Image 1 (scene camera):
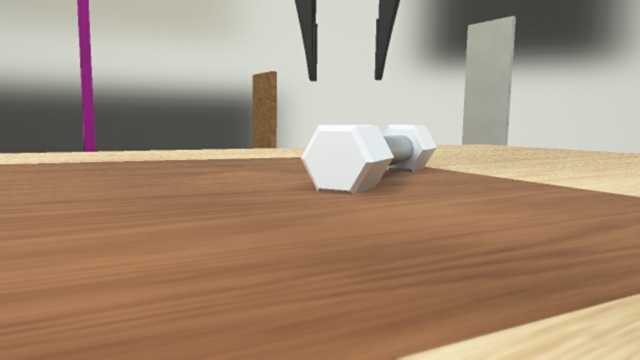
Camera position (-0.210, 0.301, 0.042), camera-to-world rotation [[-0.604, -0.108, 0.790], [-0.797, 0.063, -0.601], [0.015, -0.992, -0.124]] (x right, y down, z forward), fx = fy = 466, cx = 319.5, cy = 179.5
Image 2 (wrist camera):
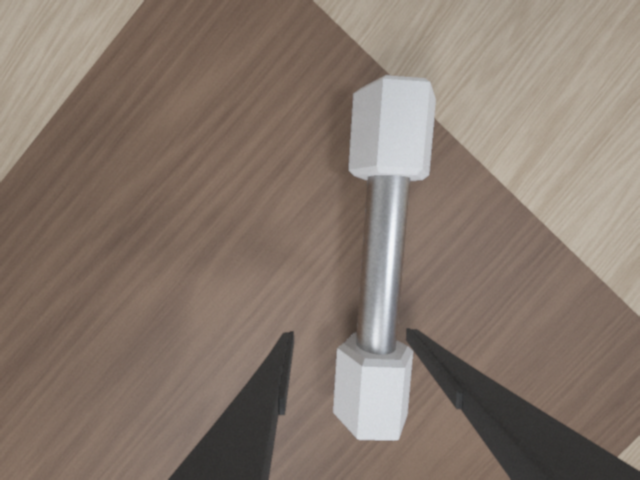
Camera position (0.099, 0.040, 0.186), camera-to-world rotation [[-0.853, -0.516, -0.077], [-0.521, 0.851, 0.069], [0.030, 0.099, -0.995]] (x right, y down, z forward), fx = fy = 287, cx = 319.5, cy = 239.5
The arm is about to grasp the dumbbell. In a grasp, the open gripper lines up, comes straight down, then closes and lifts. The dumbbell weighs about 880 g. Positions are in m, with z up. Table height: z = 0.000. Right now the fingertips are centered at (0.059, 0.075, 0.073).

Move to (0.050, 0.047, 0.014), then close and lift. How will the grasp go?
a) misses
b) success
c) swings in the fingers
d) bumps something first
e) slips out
b

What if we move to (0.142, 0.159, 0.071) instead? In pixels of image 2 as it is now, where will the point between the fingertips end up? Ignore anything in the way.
(75, 404)

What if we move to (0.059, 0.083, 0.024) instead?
(331, 311)
